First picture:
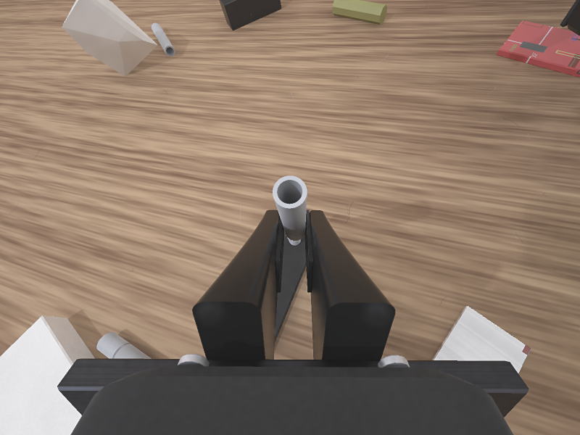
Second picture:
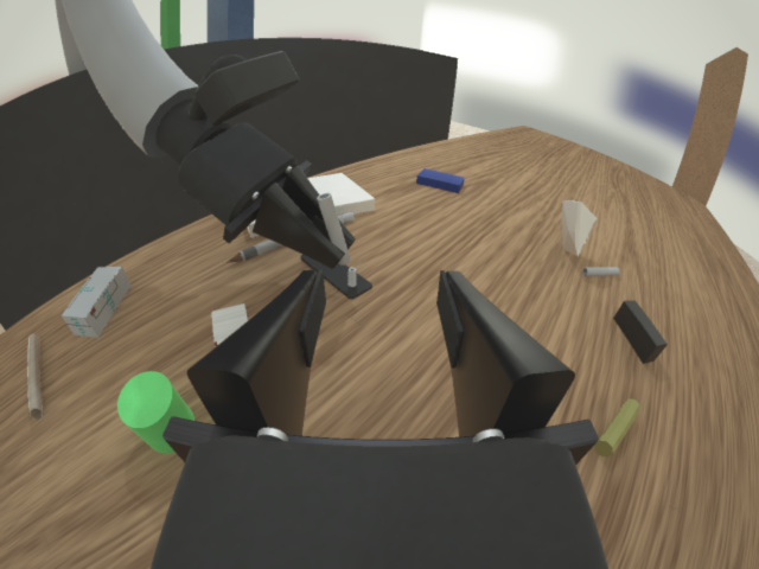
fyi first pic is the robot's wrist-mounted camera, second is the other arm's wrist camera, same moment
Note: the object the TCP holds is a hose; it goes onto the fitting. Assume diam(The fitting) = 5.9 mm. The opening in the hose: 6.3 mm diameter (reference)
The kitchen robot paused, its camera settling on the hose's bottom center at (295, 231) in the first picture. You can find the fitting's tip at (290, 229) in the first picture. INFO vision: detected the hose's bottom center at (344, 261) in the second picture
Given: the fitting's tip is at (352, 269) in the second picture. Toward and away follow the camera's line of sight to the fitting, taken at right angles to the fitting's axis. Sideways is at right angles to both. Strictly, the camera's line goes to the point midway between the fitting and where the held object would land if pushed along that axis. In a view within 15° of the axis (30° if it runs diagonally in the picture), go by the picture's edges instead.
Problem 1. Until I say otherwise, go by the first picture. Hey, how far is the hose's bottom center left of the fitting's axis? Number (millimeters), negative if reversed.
-1.7

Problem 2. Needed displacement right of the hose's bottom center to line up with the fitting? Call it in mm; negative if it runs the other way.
-1.7
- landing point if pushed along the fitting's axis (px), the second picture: (344, 270)
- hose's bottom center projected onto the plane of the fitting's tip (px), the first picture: (297, 237)

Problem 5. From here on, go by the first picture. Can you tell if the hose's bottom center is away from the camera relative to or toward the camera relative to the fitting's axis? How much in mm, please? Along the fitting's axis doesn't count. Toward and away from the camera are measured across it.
toward, 5.1 mm

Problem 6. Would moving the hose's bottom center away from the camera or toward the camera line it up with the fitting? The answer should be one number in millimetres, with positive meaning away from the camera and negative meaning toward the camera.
5.1
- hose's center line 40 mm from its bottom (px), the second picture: (328, 209)
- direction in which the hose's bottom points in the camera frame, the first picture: [0.03, 0.24, 0.97]

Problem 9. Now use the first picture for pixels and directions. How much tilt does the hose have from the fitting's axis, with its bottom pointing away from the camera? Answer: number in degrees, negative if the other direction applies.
14

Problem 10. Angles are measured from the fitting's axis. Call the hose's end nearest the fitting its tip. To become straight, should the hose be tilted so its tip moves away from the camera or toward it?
It should be tilted so its tip moves toward the camera.
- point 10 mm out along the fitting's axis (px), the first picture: (286, 220)
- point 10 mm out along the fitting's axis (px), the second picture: (352, 257)
